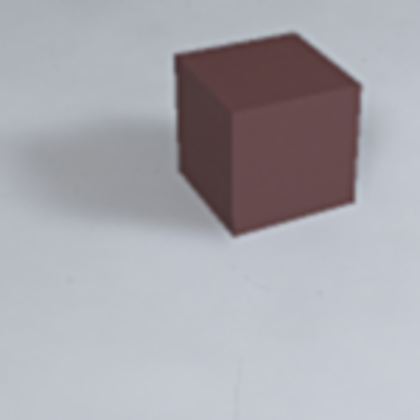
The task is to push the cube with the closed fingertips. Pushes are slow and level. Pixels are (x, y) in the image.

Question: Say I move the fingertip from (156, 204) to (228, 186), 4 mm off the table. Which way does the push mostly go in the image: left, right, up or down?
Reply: right

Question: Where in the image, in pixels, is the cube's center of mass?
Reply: (265, 129)

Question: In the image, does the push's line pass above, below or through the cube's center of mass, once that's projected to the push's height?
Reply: Through it

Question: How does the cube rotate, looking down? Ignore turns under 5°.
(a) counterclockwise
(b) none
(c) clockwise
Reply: b
